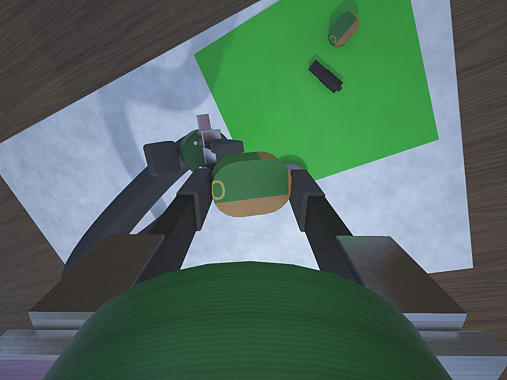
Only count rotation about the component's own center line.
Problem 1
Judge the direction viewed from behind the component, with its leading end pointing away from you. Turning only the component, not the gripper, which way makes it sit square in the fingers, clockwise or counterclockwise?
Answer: clockwise

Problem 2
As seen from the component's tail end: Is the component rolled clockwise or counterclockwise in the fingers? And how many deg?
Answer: 4.4 degrees counterclockwise

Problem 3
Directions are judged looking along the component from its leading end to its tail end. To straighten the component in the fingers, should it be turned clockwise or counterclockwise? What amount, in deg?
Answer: 4.4 degrees counterclockwise

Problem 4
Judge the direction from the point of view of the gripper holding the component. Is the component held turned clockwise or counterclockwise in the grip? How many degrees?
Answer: 4.4 degrees counterclockwise
